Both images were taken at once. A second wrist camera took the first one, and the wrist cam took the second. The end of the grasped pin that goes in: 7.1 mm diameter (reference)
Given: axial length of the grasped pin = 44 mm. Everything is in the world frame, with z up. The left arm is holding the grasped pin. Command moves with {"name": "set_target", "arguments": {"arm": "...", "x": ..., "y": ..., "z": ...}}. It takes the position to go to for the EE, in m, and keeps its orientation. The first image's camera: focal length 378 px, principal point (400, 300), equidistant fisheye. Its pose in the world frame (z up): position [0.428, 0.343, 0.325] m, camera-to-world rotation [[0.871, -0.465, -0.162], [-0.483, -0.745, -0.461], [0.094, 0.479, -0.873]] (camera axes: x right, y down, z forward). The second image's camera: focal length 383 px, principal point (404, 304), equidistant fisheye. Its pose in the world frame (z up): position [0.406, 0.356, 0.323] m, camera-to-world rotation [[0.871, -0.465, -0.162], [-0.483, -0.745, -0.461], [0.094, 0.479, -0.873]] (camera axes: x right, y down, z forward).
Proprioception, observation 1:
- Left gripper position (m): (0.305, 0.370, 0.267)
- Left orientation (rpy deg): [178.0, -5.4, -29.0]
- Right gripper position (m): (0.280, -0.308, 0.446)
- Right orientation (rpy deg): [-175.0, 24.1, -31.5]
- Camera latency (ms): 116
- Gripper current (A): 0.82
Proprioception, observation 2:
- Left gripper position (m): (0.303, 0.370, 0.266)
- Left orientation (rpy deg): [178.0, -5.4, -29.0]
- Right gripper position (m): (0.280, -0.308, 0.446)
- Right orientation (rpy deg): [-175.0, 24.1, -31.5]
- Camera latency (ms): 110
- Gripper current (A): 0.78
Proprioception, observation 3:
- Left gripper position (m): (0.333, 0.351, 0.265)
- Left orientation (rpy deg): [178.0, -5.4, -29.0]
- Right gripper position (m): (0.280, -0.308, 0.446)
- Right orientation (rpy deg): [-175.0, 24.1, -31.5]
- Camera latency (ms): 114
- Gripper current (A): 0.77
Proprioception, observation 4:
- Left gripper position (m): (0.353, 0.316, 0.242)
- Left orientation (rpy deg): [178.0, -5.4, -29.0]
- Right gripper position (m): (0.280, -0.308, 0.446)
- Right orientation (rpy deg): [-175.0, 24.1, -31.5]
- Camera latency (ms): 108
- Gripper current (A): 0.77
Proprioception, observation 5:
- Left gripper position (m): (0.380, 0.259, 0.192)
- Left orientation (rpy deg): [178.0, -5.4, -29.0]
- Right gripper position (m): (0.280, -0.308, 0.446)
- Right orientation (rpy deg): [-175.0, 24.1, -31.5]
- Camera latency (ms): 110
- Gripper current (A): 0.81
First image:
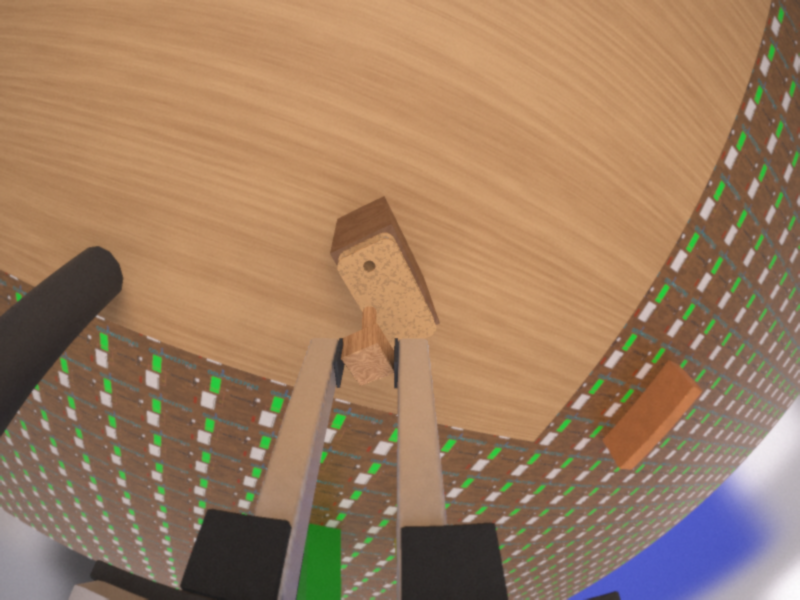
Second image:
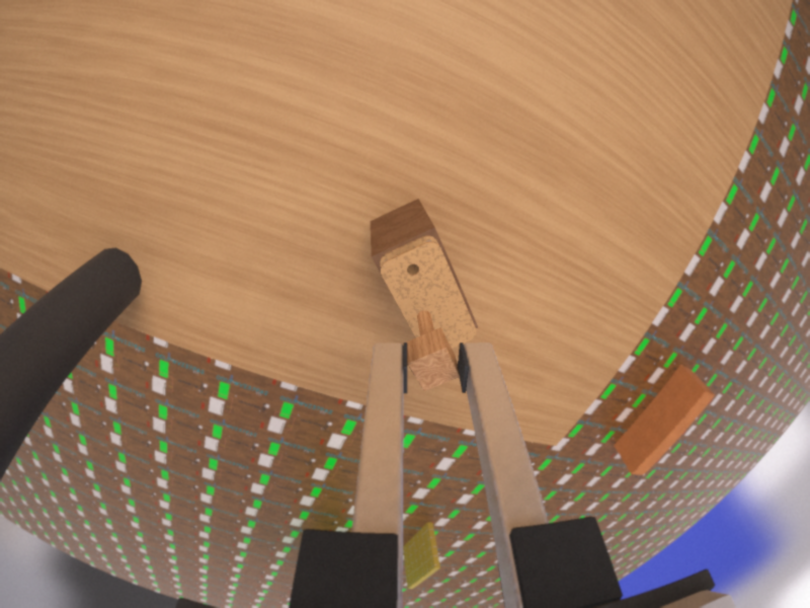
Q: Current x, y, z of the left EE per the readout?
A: (0.380, 0.259, 0.192)
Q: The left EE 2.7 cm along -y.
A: {"name": "set_target", "arguments": {"arm": "left", "x": 0.380, "y": 0.232, "z": 0.192}}
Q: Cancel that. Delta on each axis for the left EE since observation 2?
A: (0.077, -0.111, -0.074)
